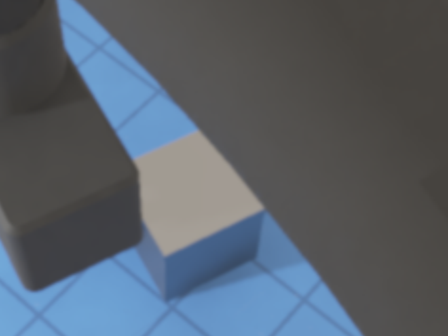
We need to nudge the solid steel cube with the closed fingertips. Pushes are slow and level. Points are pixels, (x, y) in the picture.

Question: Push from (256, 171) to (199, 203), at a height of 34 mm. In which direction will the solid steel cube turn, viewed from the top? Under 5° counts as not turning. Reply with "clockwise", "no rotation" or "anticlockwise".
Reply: no rotation
